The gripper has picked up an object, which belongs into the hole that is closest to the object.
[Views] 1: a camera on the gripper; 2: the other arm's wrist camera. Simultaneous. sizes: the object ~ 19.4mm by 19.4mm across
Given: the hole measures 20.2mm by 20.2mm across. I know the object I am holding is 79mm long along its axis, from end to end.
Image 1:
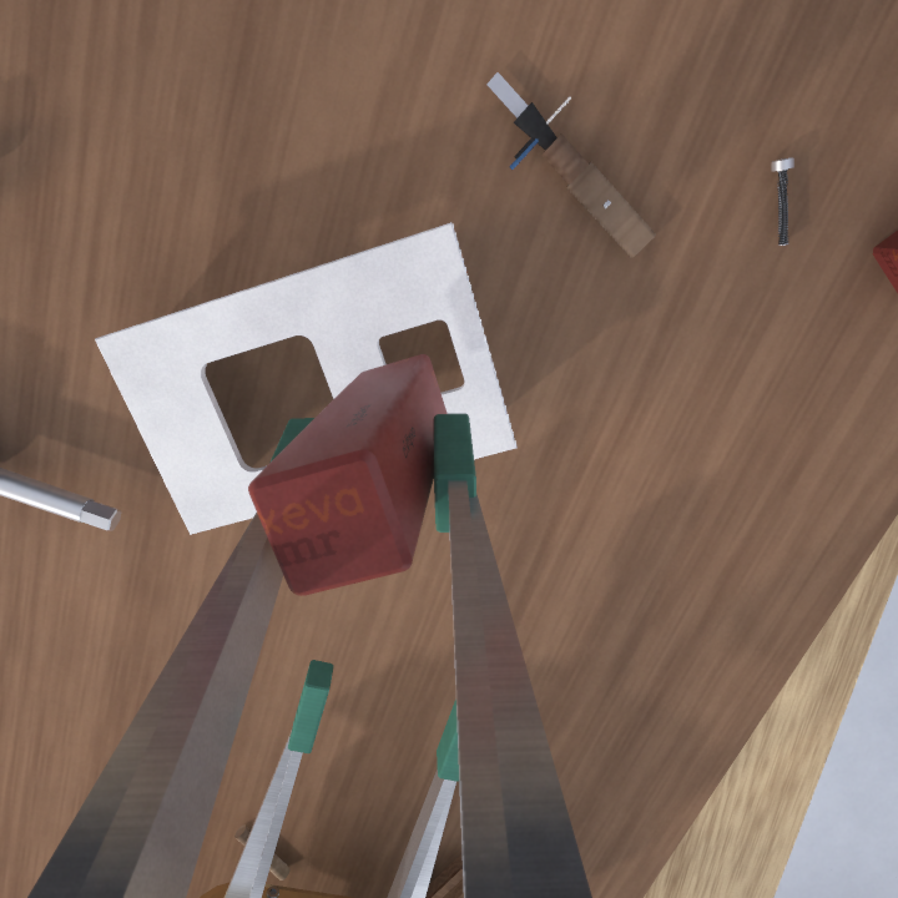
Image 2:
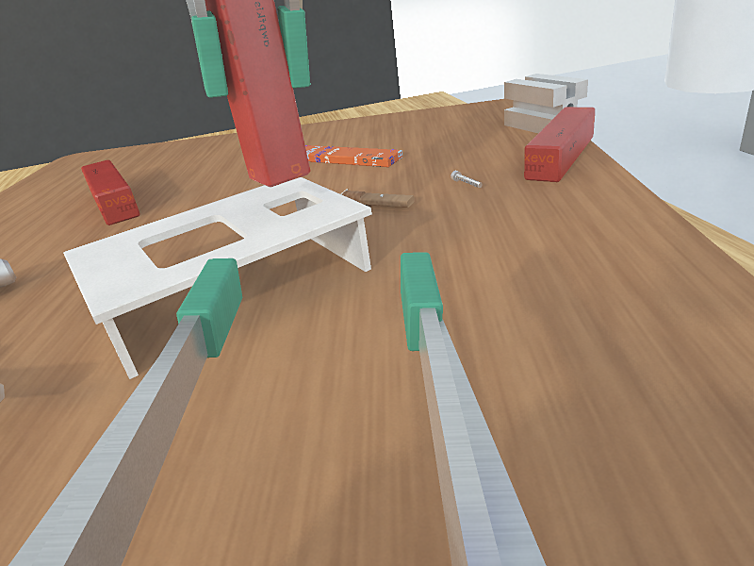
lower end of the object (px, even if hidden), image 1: (404, 397)
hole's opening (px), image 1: (421, 363)
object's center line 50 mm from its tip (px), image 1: (367, 461)
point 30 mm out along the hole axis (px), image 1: (408, 392)
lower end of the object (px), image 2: (280, 177)
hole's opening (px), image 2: (292, 203)
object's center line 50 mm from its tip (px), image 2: (247, 41)
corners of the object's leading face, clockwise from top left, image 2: (252, 179), (289, 167), (308, 174), (270, 187)
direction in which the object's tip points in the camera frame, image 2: [0.15, 0.87, 0.47]
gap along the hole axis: 13.9 mm
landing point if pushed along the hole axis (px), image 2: (287, 209)
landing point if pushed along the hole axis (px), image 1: (410, 384)
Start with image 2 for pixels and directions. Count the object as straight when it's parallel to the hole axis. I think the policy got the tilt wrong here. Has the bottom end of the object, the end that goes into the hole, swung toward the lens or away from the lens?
toward
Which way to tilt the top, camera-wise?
Toward the camera.
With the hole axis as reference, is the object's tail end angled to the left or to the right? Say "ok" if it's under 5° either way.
ok
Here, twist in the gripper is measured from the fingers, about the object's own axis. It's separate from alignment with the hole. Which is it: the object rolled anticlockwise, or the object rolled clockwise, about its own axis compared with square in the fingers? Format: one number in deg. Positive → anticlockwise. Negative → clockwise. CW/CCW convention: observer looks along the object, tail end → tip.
+16
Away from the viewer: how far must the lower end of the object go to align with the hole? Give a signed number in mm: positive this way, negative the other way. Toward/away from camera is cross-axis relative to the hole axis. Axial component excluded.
+6.2
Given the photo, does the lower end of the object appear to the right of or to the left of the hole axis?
left
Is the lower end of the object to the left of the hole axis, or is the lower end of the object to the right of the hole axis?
left
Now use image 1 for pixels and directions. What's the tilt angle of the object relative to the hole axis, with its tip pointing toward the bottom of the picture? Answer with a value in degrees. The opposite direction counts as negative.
+2
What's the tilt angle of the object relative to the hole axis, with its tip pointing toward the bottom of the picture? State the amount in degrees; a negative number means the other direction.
+2
